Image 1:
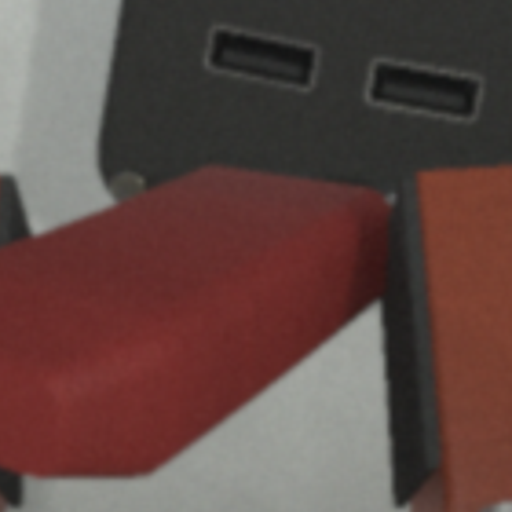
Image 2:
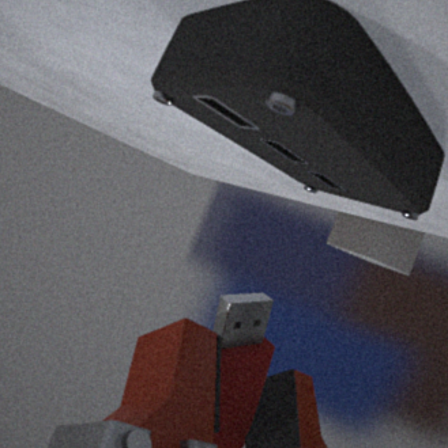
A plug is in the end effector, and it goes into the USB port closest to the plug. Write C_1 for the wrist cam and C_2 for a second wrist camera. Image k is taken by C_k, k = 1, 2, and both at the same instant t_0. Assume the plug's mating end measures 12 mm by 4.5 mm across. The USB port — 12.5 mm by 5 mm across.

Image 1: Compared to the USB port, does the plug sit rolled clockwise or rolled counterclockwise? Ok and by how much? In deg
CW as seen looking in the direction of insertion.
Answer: Counterclockwise, 9 degrees
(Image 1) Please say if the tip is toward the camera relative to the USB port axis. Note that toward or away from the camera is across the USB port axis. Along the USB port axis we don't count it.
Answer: No
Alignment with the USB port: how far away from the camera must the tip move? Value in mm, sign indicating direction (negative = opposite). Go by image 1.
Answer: -3
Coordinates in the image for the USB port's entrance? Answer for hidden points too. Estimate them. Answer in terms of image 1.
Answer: [424, 90]
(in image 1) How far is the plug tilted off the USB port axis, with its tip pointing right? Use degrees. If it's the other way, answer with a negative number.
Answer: 16
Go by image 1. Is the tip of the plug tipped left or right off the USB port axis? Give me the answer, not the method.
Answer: Right
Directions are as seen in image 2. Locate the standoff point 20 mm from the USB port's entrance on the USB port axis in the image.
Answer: [251, 234]
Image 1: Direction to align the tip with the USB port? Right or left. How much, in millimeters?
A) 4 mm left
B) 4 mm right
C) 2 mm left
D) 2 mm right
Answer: B
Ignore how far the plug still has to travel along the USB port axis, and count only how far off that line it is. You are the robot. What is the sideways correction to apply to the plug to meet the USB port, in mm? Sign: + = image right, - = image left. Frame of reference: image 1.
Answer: +4 mm
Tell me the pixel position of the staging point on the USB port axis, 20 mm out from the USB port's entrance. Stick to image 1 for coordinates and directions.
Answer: [409, 140]
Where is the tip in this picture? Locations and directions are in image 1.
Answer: [346, 199]
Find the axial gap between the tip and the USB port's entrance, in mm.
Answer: 34 mm
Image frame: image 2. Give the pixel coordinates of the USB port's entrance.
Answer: [285, 152]
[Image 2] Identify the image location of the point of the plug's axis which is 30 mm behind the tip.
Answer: [222, 398]
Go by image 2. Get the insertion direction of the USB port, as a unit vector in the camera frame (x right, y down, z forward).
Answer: [0.38, -0.92, 0.10]
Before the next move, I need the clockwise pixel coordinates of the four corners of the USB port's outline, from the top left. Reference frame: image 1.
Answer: [375, 60], [481, 79], [473, 119], [367, 100]
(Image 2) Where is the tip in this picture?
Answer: [247, 297]
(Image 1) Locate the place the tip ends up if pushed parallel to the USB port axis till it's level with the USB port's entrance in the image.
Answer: [385, 103]
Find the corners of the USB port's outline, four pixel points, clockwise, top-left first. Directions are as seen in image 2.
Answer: [260, 139], [276, 142], [308, 164], [292, 160]
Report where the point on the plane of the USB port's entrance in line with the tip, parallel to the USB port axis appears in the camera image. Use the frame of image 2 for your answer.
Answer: [303, 160]
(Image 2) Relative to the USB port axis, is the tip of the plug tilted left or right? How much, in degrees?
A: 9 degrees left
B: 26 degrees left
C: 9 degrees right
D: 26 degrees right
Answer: A
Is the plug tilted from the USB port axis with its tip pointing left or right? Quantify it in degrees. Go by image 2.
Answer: Left, 9 degrees
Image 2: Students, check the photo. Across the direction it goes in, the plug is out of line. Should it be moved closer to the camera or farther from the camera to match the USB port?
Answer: Closer
